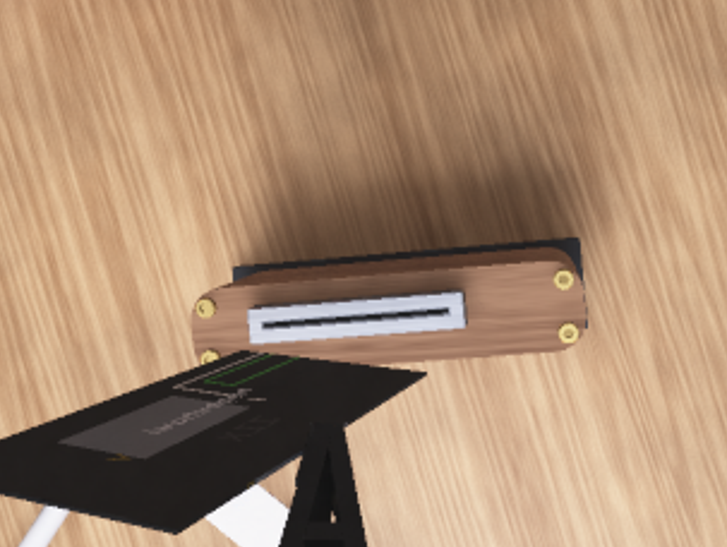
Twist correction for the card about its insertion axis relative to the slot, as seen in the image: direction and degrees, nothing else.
counterclockwise 6°

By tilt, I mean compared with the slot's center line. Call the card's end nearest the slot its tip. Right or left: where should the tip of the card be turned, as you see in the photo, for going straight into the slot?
left

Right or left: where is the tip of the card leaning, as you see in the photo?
right

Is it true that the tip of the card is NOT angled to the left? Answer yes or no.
yes

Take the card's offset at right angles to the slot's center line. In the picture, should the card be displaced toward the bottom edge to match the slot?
No

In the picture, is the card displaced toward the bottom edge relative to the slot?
Yes
